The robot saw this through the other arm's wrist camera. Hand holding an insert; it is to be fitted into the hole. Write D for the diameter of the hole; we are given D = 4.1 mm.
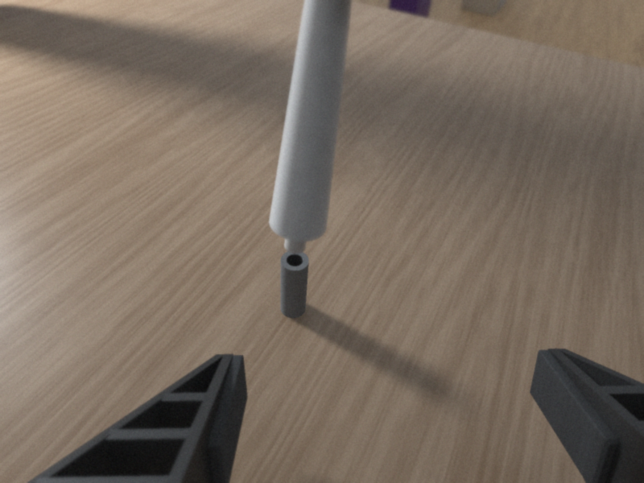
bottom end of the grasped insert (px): (294, 247)
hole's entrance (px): (294, 260)
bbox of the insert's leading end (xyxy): [284, 240, 305, 254]
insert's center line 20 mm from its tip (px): (309, 140)
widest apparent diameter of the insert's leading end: 21 px
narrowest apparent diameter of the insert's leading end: 13 px
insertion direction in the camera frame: [-0.07, 0.71, 0.70]

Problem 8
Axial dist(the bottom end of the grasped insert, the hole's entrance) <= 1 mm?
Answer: no
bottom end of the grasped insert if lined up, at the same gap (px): (298, 165)
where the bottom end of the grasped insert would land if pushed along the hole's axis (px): (291, 341)

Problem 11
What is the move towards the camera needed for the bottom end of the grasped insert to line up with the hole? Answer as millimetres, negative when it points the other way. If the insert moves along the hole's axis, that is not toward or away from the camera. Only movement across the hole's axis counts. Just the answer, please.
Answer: -24.2

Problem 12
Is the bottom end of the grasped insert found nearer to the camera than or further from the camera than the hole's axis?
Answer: nearer

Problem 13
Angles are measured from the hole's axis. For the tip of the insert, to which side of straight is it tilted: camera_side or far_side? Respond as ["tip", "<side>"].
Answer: ["tip", "camera_side"]

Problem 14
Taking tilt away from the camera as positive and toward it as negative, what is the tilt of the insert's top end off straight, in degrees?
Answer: +5°

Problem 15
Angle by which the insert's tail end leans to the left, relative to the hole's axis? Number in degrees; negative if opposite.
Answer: -4

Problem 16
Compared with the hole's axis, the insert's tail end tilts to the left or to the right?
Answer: right
